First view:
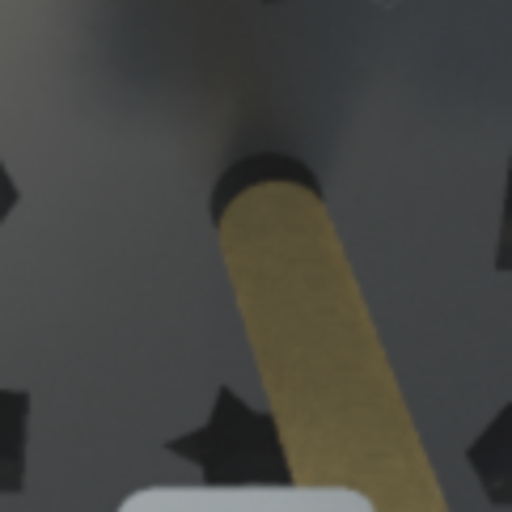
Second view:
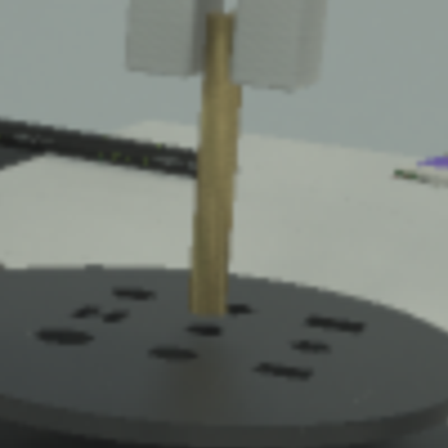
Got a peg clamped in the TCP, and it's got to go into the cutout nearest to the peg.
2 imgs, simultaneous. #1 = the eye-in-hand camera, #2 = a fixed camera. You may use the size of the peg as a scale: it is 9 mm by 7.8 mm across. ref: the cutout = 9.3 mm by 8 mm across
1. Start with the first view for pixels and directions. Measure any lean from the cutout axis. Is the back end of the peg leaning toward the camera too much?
Yes
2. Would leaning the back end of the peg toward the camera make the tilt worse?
Yes
